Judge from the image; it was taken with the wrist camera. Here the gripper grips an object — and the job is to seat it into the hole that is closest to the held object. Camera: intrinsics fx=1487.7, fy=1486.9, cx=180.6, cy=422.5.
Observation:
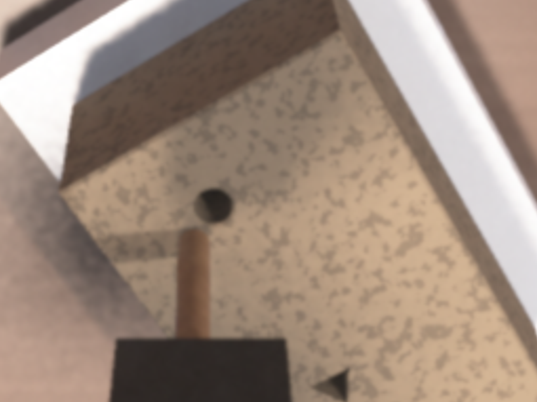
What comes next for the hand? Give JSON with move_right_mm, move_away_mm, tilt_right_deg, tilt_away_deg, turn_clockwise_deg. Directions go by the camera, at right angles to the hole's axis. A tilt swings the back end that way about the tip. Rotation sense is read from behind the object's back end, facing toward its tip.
{"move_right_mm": 2.5, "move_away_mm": -4.8, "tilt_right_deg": 1, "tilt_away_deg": 2, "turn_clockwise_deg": 0}
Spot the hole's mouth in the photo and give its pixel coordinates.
(213, 207)
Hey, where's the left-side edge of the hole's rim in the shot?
(193, 208)
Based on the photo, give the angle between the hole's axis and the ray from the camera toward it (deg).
28
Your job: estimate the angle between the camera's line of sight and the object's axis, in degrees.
27
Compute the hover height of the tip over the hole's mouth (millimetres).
0.2
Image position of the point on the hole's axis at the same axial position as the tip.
(213, 208)
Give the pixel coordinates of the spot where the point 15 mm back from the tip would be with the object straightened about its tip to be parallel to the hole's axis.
(194, 303)
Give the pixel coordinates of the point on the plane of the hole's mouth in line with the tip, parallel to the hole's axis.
(194, 241)
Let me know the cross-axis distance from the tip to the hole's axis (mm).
5.4
